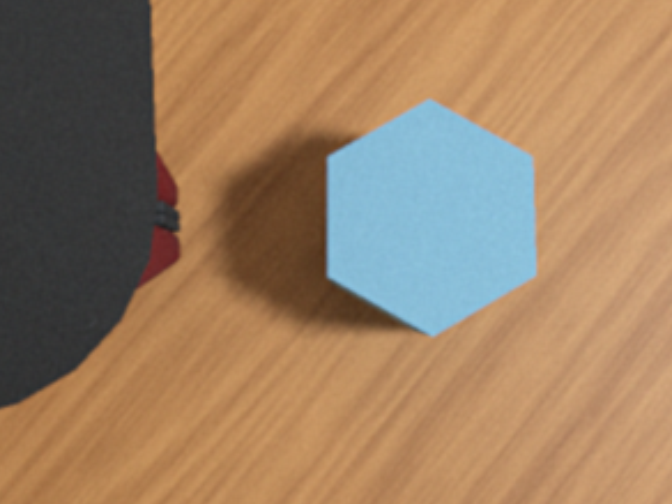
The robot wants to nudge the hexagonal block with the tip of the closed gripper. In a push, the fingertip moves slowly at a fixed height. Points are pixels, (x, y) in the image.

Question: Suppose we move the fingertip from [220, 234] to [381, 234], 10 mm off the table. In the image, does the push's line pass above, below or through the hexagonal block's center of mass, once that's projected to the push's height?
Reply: Through it

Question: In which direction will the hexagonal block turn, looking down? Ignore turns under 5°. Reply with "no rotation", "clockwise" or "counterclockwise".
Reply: no rotation
